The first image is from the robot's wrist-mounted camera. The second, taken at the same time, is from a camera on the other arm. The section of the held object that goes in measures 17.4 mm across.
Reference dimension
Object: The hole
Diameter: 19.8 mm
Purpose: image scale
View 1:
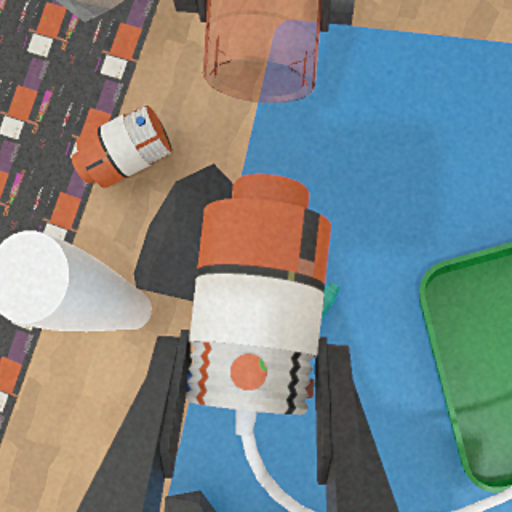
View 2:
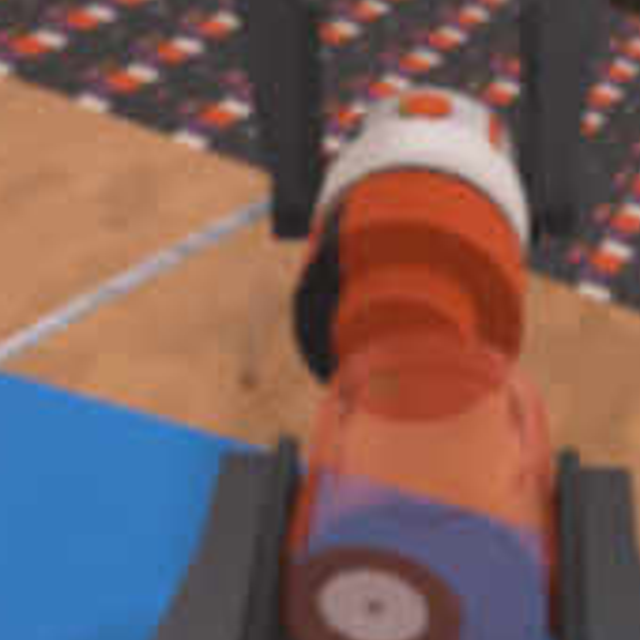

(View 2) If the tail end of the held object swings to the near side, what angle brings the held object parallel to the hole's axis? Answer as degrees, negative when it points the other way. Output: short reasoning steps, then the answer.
Tip at (401, 358)
50 mm back along its center line: (430, 177)
If it were straight, that would be at (421, 212)
The difference has a component of 36.2 px to the near side
At about 6.57 px/mm, that's 36.2 / 6.57 = 5.5 mm
Its tail end leans asin(5.5 / 50) = 6° that way, so its tip points to the far side
Answer: -6
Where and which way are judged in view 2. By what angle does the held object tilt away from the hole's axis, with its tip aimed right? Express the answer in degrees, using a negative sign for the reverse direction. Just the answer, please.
-1
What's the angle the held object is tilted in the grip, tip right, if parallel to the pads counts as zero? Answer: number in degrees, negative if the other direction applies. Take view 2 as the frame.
-4
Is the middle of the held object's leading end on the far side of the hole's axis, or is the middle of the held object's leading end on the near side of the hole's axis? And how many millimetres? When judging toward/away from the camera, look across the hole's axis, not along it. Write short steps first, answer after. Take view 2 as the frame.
View 2: tip at (401, 358), hole at (432, 435)
View 1: tip at (271, 187), hole at (259, 83)
Let g be the gap along the axis, d the offset away from view 2's camera, and s the offset to the right in view 2
s ≈ -4.4 mm
In view 2 it looks 8.8 mm out along the axis: 0.48 g - 0.88 d - 0.03 s = 8.8
In view 1 it looks 20.8 mm out along the axis: 0.94 g + 0.35 d + 0.06 s = 20.8
Solving: g = 21.7 mm, d = 2.0 mm
Answer: 2.0 mm to the far side
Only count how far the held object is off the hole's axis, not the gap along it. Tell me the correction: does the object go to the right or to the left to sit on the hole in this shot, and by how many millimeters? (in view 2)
To the right, 4.4 millimeters
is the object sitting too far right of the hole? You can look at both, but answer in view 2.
no
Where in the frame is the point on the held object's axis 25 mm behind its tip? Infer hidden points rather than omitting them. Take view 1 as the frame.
(259, 297)
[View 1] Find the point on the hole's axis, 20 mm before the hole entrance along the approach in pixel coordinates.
(251, 176)
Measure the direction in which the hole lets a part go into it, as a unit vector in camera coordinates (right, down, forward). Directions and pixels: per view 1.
[0.08, -0.99, -0.09]
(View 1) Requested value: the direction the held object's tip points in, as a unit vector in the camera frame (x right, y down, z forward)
[0.11, -0.99, 0.02]
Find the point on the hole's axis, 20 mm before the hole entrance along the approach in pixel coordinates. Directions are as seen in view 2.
(439, 353)
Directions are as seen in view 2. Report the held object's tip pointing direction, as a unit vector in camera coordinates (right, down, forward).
[-0.03, 0.64, -0.77]
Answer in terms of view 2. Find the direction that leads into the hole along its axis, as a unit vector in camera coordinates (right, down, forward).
[0.00, 0.55, -0.83]
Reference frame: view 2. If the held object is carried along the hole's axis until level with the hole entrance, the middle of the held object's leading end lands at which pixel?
(390, 446)
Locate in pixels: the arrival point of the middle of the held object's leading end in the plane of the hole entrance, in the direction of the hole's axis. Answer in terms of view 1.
(279, 87)
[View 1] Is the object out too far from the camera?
Yes
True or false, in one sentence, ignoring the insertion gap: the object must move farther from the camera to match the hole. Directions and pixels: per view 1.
False, it must not move farther from the camera.
